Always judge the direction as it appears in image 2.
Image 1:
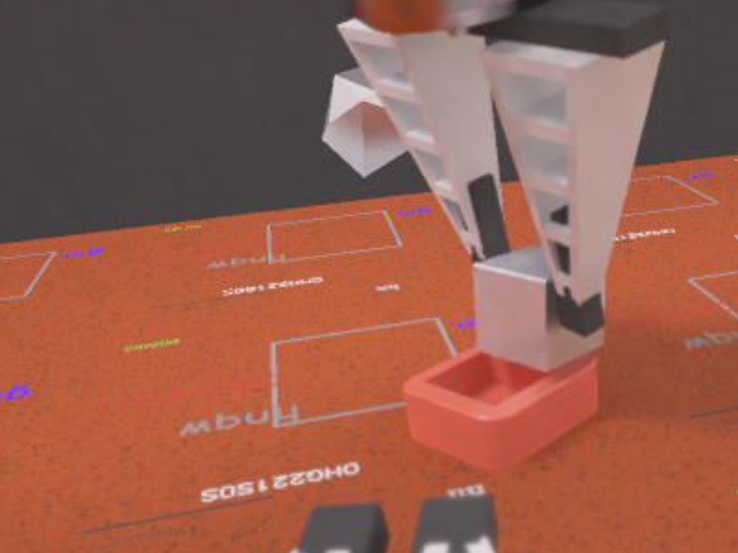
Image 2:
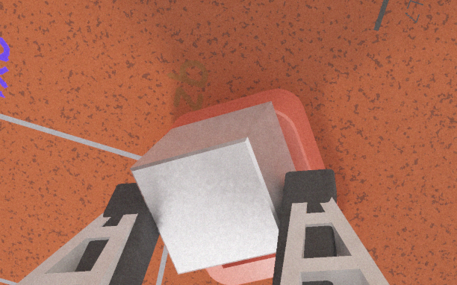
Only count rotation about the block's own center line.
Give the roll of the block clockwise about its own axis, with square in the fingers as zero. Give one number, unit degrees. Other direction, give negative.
-12

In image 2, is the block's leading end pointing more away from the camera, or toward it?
Away

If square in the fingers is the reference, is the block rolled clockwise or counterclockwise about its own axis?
Counterclockwise

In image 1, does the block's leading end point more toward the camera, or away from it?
Away
